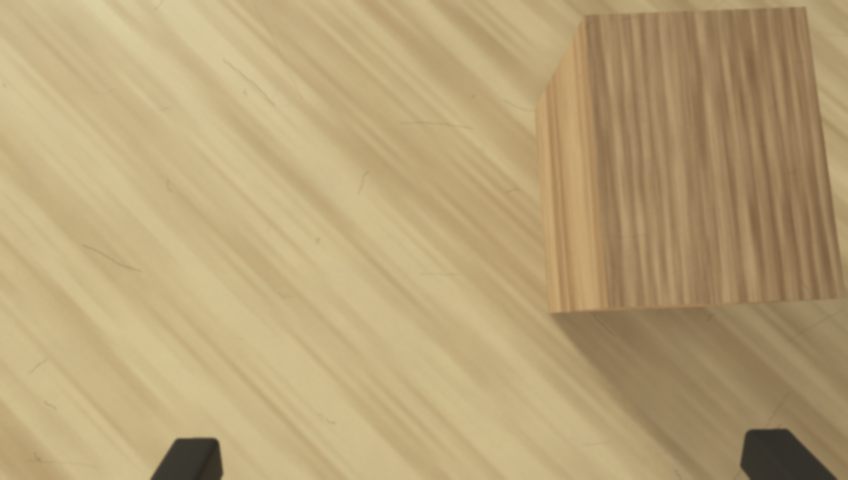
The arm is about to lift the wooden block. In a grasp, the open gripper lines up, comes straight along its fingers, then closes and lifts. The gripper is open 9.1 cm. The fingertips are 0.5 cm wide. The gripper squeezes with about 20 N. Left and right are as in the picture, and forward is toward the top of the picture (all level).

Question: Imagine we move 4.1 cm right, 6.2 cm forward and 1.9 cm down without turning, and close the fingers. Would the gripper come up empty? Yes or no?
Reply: No
